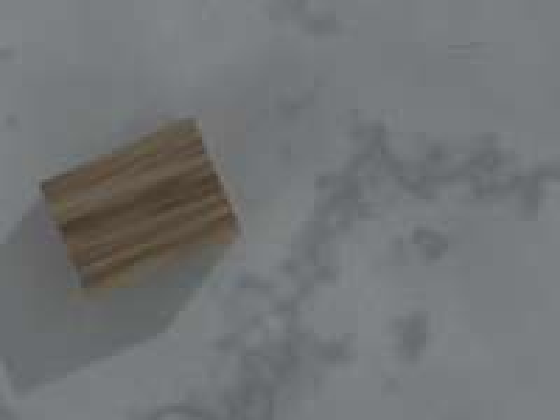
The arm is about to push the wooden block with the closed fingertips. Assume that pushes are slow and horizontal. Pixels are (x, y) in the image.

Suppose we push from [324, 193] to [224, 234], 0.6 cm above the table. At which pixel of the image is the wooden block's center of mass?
[142, 208]

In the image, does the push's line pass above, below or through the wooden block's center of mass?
Below it

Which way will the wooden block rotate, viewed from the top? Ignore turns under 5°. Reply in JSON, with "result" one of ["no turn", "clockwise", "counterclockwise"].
{"result": "clockwise"}
